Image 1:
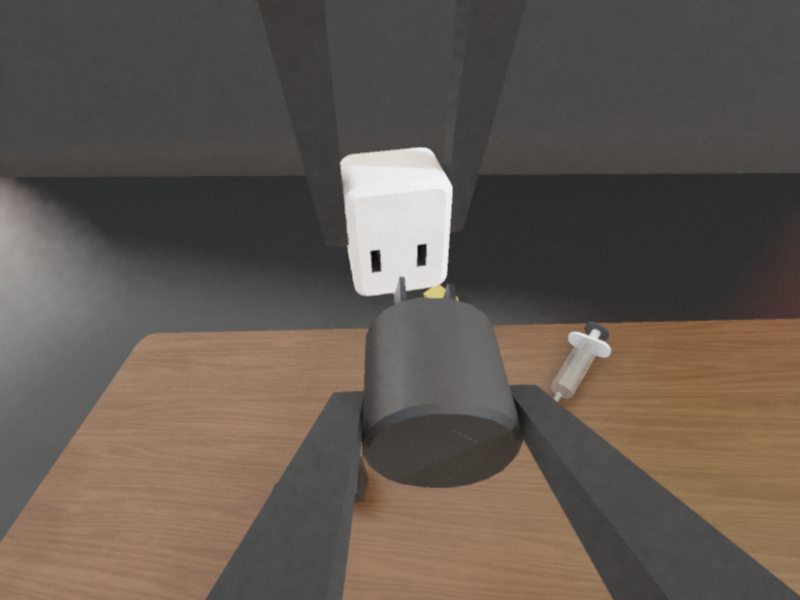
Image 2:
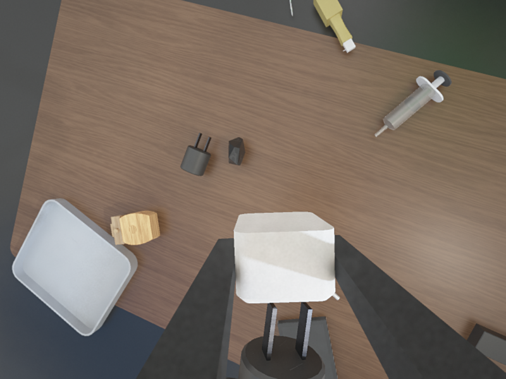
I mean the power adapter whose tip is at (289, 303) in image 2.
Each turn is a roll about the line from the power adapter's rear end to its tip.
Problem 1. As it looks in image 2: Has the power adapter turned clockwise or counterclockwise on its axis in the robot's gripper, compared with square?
counterclockwise
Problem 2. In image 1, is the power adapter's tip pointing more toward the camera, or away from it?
away
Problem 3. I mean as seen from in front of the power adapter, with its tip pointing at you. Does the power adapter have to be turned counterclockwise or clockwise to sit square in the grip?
clockwise
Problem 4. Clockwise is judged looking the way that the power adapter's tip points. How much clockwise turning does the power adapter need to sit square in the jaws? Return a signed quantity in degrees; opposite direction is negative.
-13
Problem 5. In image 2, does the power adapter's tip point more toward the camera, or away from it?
toward
